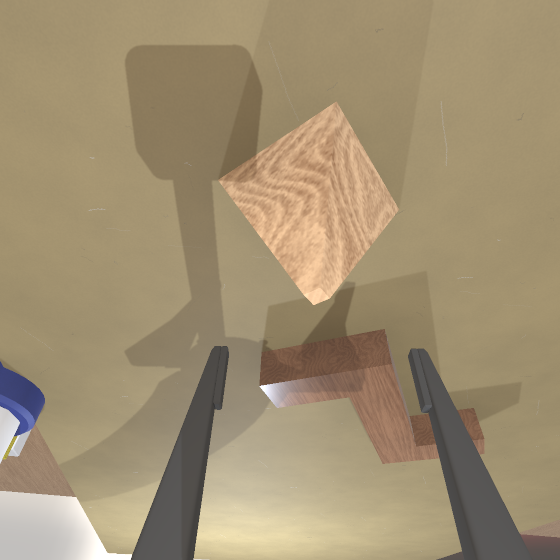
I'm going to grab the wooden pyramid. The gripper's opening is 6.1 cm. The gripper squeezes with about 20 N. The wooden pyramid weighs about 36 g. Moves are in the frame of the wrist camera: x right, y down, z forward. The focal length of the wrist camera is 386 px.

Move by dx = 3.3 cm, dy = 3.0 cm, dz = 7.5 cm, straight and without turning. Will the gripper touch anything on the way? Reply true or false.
false

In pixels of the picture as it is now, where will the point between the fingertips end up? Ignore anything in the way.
(366, 381)

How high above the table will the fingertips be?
3.0 cm

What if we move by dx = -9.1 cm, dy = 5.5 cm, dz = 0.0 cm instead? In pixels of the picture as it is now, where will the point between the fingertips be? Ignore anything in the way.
(49, 512)

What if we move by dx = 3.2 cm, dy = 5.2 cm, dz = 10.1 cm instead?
(354, 407)

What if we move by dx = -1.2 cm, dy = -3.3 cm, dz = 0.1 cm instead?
(283, 254)

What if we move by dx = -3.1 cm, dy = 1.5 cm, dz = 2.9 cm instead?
(237, 374)

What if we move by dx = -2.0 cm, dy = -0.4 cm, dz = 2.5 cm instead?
(262, 328)

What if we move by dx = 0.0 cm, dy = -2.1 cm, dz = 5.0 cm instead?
(307, 286)

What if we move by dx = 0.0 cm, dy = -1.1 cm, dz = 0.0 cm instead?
(318, 317)

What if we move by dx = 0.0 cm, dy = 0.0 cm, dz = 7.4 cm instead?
(304, 325)
